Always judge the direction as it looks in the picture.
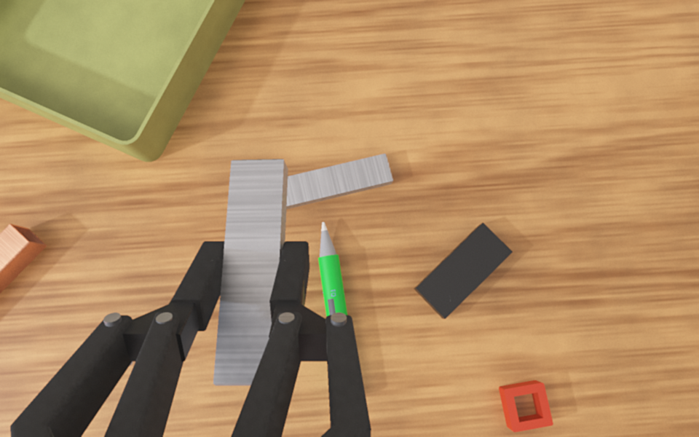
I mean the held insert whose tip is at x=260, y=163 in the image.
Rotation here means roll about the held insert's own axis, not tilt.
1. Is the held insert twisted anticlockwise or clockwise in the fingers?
anticlockwise

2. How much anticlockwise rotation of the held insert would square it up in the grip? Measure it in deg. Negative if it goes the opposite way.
-3
